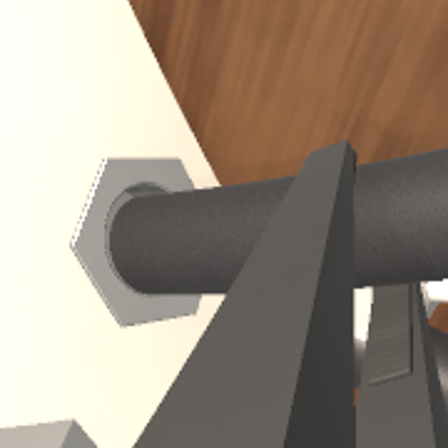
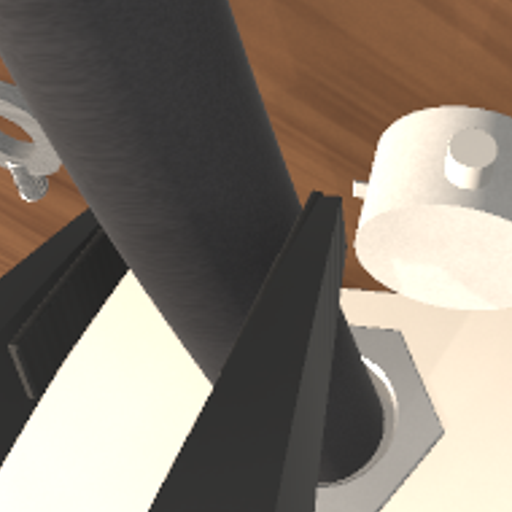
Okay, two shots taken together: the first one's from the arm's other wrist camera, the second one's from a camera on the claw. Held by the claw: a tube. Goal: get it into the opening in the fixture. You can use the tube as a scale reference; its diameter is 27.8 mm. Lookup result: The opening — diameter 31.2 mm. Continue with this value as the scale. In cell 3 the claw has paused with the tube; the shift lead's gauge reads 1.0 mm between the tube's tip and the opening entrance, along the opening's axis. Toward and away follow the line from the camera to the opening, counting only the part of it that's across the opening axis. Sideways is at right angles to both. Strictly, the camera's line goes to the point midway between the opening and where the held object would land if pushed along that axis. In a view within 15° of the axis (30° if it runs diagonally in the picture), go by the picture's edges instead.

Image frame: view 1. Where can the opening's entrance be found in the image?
(152, 239)
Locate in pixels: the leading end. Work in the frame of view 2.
(321, 424)
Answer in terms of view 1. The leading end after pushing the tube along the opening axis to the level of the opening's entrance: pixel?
(147, 245)
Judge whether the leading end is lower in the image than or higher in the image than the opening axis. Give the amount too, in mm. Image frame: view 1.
1.5 mm lower
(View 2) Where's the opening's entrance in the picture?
(323, 416)
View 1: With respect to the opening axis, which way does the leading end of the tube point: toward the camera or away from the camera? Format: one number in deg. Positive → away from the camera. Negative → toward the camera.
-1
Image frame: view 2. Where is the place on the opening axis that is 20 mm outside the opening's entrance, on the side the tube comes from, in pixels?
(301, 379)
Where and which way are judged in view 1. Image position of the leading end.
(149, 245)
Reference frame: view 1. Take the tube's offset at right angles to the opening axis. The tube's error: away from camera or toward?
Toward the camera.
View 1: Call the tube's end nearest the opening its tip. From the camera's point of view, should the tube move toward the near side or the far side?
Toward the far side.
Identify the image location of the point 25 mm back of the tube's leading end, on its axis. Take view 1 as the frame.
(214, 241)
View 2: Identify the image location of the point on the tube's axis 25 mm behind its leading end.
(291, 373)
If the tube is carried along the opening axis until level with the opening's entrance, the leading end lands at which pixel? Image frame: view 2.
(322, 426)
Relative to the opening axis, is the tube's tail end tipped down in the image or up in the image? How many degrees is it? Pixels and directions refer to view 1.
2° up
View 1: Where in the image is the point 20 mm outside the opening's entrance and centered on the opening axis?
(202, 239)
